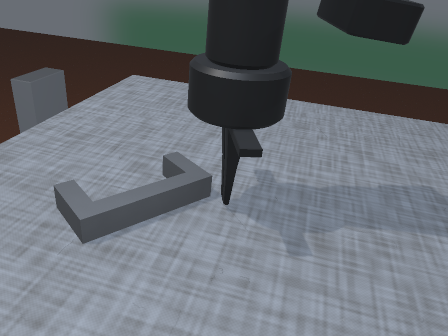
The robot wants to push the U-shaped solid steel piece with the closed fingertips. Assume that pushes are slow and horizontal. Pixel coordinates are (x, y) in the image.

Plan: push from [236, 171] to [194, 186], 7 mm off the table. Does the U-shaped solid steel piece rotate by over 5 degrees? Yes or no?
No
